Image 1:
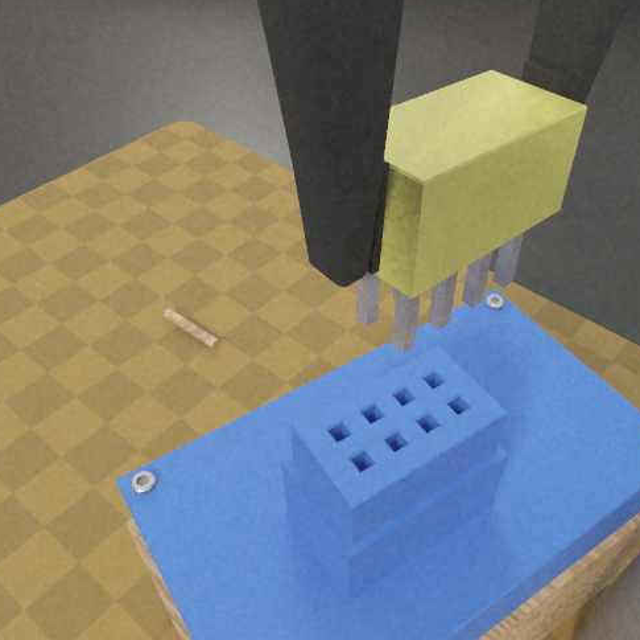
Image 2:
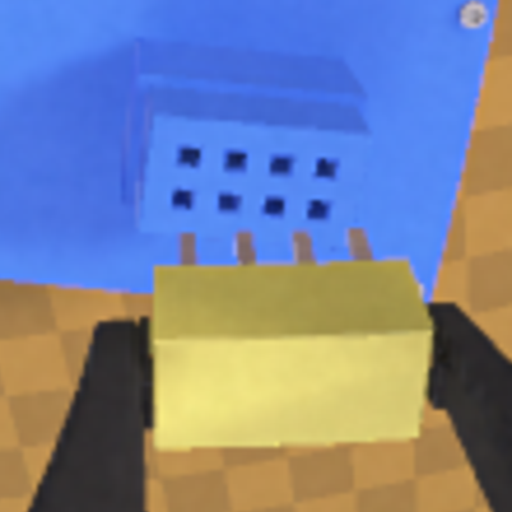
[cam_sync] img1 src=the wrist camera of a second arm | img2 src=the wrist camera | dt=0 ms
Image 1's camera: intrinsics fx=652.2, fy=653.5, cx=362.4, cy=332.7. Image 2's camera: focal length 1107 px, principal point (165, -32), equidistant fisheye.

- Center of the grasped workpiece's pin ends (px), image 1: (437, 299)
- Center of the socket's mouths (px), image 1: (400, 417)
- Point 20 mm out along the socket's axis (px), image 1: (408, 350)
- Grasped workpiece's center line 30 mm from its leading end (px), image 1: (461, 123)
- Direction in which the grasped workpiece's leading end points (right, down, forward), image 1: [-0.03, 0.74, 0.67]
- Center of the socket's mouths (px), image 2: (254, 185)
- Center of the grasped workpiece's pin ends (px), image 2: (271, 261)
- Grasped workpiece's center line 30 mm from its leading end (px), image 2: (291, 389)
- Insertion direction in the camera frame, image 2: [-0.05, -0.23, 0.97]
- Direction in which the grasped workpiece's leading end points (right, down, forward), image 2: [0.00, -0.28, 0.96]
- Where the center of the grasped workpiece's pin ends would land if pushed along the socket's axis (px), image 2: (243, 168)
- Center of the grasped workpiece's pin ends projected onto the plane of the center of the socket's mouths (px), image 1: (419, 421)
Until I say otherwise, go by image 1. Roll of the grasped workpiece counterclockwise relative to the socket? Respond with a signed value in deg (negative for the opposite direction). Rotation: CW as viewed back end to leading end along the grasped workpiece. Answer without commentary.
8
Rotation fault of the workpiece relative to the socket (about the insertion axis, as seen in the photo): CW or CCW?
CCW
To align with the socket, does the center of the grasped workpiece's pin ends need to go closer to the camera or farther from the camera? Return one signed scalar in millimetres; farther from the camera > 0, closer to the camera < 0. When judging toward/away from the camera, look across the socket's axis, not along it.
0.4
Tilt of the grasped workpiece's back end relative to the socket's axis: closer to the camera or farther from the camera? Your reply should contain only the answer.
Farther
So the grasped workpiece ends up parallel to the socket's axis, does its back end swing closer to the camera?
Yes
